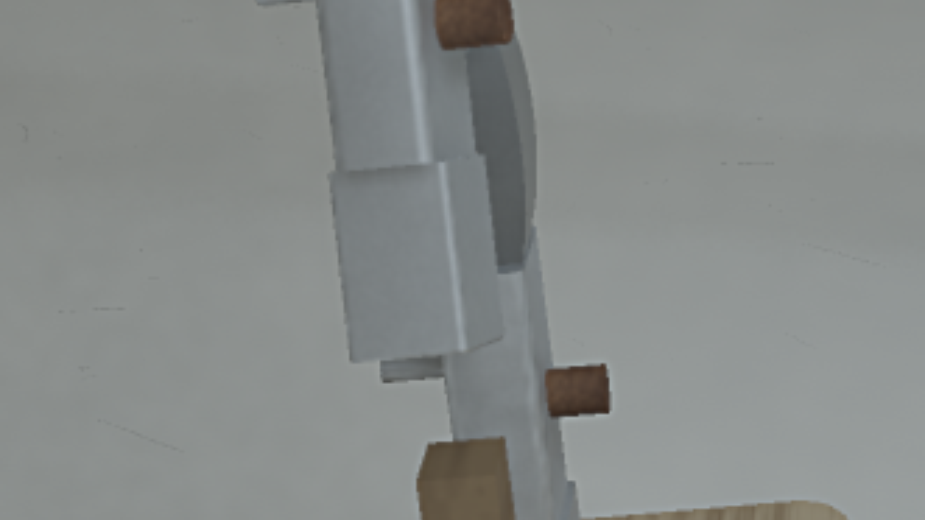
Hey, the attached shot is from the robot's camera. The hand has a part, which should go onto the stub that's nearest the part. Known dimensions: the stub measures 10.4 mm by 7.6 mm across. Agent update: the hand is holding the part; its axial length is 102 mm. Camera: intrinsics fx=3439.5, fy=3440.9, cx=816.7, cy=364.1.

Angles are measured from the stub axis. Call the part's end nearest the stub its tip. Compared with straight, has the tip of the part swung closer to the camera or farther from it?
closer

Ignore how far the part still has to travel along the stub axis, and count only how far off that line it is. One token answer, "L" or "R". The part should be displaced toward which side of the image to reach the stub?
R
